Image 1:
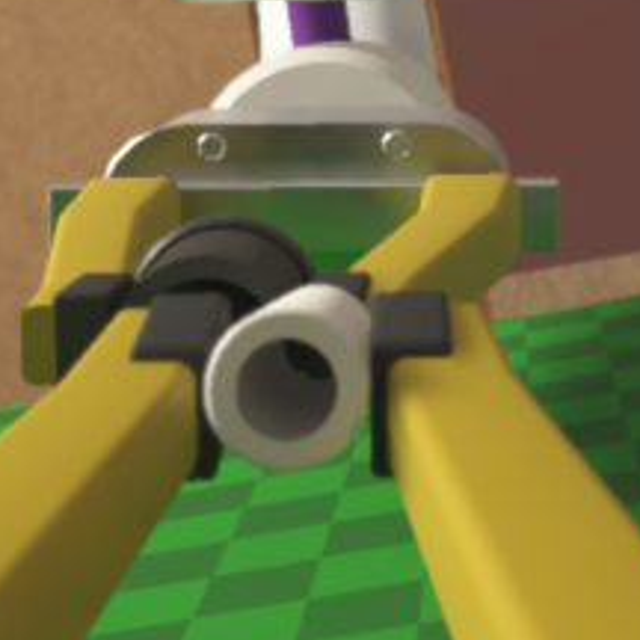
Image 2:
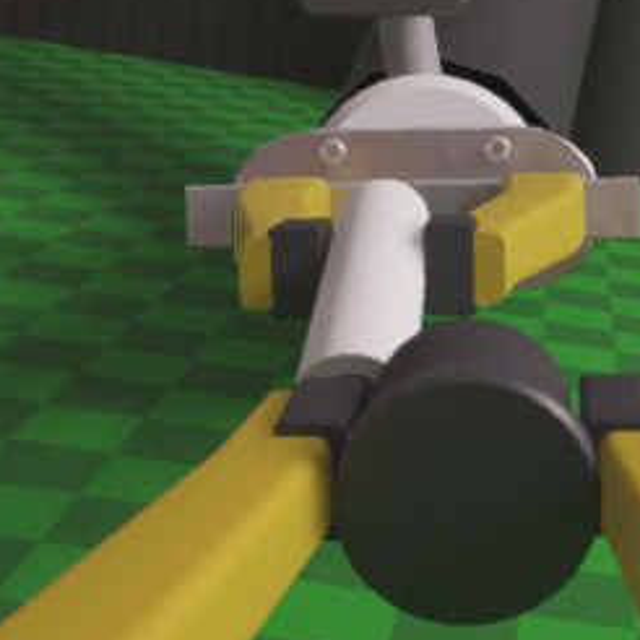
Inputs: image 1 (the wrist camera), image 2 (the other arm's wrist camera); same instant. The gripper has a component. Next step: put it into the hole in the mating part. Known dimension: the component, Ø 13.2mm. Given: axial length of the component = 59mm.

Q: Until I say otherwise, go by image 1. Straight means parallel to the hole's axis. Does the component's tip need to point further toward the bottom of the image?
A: No

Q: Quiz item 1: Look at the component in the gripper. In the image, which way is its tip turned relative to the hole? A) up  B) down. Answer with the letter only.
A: B

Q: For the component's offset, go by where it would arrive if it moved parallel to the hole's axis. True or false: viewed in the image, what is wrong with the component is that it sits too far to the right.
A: True

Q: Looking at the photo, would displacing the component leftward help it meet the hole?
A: Yes

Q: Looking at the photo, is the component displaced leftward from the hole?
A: No

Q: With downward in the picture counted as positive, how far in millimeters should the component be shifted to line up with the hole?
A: +1.0 mm

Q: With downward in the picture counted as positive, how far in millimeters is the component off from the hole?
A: -1.0 mm

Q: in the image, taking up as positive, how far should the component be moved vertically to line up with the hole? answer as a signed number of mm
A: -1.0 mm
